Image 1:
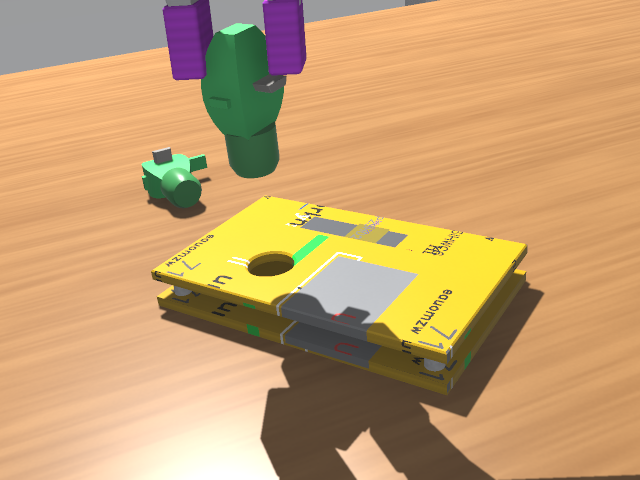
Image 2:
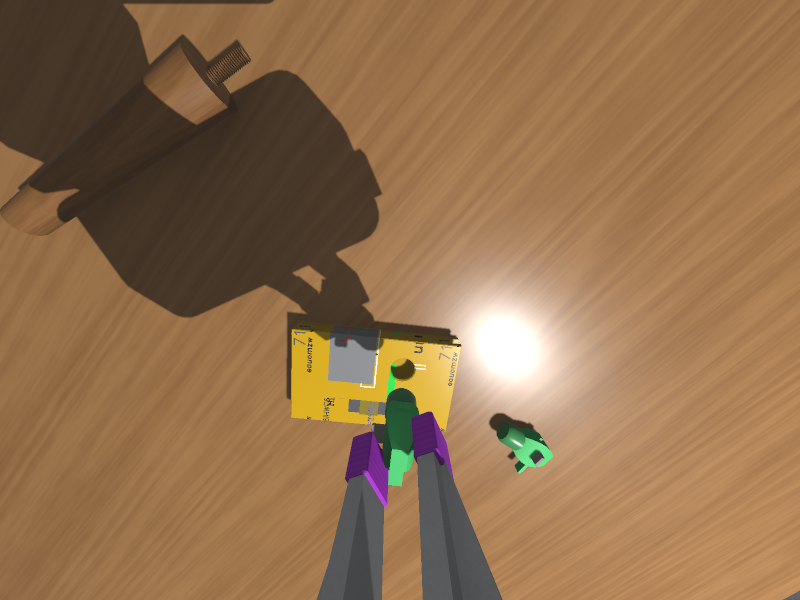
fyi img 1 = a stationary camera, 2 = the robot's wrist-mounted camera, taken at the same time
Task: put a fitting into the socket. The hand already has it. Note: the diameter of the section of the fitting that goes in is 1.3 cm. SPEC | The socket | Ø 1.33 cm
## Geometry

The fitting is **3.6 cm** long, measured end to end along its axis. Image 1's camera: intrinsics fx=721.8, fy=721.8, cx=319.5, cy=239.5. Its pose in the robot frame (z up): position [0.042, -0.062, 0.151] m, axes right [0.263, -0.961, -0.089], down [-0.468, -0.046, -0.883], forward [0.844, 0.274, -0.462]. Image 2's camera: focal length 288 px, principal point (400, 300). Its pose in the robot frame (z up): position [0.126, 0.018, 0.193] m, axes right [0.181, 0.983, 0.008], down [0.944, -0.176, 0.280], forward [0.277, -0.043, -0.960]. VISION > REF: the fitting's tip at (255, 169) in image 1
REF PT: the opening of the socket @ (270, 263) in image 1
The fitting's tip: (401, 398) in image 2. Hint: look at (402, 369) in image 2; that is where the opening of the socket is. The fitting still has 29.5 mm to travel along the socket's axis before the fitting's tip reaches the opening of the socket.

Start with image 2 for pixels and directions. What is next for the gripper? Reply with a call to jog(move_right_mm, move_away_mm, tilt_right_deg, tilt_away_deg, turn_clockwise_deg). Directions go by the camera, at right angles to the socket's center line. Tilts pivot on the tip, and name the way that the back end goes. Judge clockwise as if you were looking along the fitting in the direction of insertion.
jog(0.9, 2.5, 2, 3, 0)
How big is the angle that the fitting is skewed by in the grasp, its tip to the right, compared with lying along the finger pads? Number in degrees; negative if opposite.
-0.9
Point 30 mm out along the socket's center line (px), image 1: (256, 163)
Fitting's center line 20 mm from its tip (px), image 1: (245, 95)
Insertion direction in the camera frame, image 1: [0.09, 0.88, 0.46]
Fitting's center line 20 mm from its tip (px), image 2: (400, 428)
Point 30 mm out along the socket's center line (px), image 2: (403, 404)
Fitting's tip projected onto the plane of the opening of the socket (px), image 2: (400, 365)
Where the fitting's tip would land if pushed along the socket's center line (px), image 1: (269, 268)
